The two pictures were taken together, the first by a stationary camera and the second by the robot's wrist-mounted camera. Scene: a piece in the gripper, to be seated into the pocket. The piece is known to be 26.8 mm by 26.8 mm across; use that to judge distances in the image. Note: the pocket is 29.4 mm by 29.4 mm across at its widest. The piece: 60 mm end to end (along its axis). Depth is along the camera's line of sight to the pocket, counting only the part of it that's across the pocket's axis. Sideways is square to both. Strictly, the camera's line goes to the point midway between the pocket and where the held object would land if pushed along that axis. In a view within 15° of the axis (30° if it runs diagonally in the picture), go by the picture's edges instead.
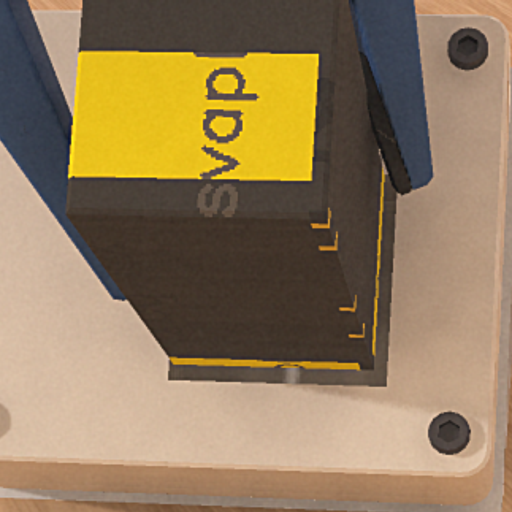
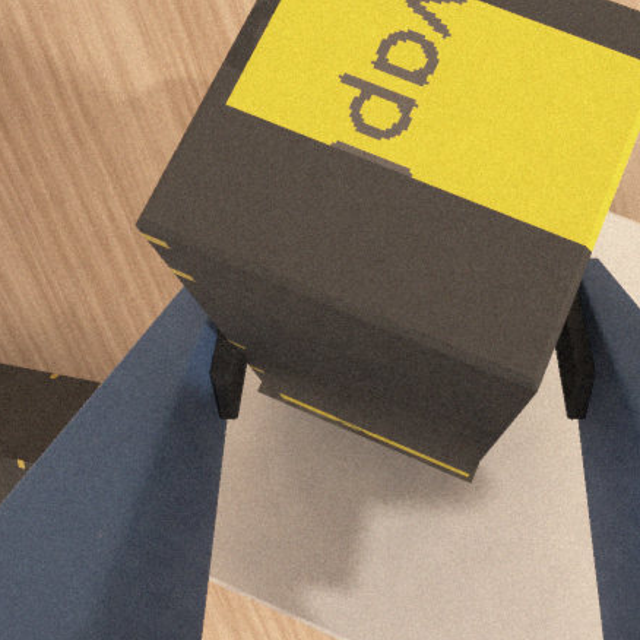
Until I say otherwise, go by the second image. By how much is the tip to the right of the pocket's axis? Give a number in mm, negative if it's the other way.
0.2
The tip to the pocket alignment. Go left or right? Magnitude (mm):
0.2 mm left
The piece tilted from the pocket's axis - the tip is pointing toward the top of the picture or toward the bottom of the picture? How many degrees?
0°
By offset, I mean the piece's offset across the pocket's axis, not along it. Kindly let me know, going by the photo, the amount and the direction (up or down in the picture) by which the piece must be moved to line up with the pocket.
Up, 0.9 mm
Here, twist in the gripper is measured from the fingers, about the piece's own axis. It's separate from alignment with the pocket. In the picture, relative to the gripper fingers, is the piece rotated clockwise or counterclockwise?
It's rotated clockwise.
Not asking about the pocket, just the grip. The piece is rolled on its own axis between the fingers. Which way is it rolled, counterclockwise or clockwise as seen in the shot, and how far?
Clockwise, 23°
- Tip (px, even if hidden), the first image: [279, 270]
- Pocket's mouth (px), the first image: [283, 276]
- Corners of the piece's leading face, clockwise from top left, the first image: [191, 177], [380, 180], [370, 367], [178, 361]
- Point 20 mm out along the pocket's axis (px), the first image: [262, 227]
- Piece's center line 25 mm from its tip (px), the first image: [252, 206]
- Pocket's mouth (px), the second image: [408, 332]
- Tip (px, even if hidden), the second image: [409, 338]
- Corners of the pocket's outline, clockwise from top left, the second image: [350, 194], [554, 275], [471, 483], [257, 391]
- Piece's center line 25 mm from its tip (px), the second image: [411, 280]
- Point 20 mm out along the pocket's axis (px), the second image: [409, 287]
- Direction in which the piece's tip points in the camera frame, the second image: [0.00, 0.27, 0.96]
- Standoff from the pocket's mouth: 0.2 mm
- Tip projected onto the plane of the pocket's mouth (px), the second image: [409, 339]
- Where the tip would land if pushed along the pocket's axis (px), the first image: [279, 271]
